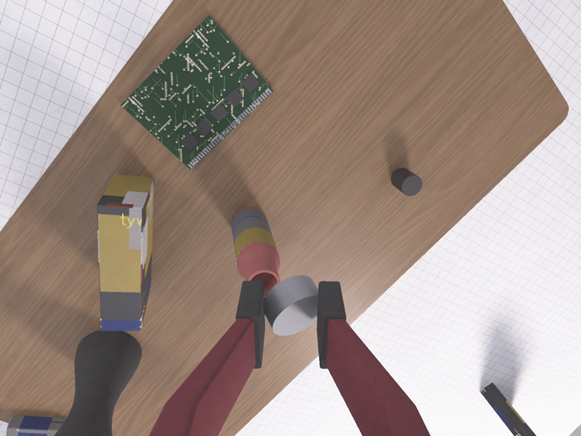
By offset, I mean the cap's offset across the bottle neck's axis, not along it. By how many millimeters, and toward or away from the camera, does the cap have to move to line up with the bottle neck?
27 mm away from the camera.
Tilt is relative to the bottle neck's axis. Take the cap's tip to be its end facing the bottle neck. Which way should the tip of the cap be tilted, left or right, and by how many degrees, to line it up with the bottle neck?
Right, 12 degrees
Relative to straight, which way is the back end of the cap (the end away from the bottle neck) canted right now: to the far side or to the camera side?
Far side
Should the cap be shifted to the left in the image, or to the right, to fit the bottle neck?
It should be shifted to the left.
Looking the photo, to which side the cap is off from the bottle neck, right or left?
Right
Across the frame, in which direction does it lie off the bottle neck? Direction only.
right
